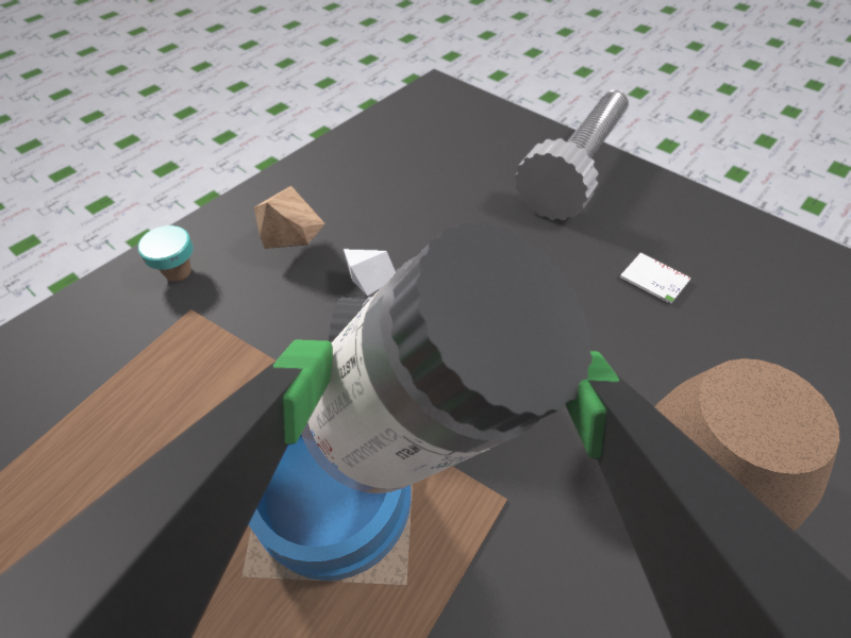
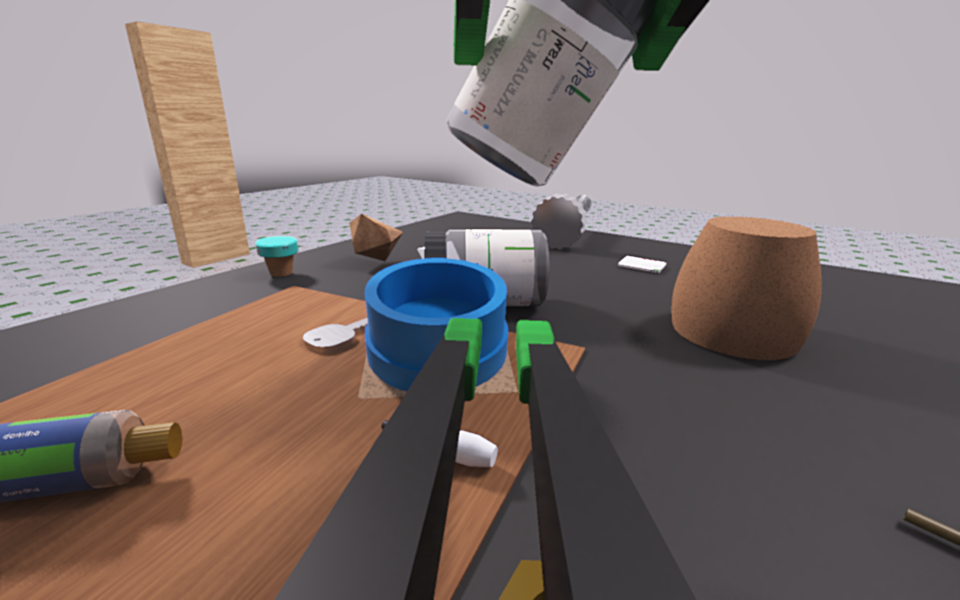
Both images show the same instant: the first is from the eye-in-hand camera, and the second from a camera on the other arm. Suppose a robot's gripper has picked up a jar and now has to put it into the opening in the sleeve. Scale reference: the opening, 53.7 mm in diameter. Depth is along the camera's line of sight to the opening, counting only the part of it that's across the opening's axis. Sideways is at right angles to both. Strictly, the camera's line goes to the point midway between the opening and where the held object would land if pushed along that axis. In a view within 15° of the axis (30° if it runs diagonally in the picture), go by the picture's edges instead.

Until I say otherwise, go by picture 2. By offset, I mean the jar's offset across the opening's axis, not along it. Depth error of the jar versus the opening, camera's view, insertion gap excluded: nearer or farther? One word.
farther
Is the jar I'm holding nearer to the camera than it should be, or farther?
It's farther than it should be.
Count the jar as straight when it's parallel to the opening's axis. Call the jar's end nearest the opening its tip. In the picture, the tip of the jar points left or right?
left
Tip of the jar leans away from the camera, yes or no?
No
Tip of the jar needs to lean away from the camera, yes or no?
Yes
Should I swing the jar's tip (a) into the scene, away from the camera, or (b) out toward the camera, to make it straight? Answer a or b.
a
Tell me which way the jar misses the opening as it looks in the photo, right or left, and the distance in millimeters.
Right, 24.1 millimeters
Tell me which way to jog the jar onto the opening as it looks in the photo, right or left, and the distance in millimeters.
Left, 24.1 millimeters
